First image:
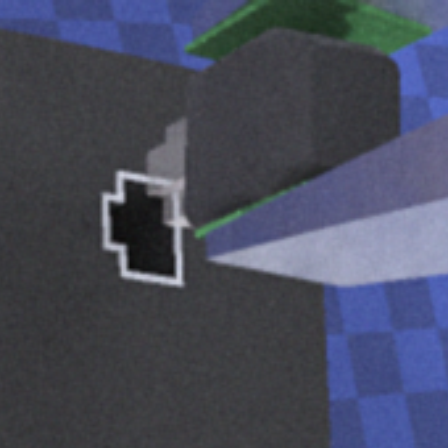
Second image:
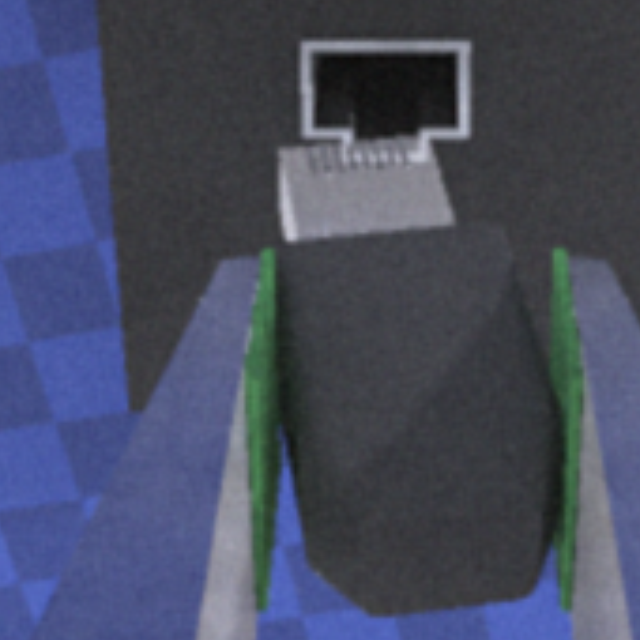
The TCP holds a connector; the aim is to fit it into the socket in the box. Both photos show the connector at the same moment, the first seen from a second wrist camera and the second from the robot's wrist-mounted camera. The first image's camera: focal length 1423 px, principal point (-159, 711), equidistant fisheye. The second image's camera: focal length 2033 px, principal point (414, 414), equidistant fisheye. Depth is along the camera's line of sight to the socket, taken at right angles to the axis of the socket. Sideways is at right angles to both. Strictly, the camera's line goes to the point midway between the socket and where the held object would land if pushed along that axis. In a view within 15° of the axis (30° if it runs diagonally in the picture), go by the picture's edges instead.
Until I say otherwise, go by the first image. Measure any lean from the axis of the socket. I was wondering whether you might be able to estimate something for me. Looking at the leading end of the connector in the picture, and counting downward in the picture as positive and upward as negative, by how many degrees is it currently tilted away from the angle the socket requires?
-2.7°
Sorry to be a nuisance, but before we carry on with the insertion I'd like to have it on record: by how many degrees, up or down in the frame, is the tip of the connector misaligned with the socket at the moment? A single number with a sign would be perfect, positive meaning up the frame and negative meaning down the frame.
+2.7°
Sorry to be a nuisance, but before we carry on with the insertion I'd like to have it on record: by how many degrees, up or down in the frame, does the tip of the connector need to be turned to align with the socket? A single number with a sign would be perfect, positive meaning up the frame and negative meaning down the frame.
-2.7°
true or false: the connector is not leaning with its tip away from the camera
false
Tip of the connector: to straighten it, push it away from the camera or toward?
Toward
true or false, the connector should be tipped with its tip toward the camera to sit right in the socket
true
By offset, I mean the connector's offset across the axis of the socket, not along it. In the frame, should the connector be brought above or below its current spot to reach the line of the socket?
Below
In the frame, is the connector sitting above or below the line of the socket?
Above
